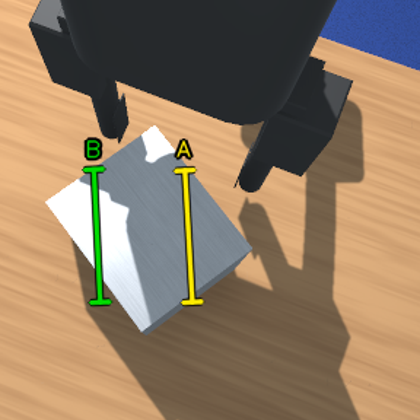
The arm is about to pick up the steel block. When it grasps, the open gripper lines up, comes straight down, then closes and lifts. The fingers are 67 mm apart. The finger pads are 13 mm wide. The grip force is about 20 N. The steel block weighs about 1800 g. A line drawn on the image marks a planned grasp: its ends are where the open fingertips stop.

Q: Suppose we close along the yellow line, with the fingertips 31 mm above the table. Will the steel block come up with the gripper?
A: No.
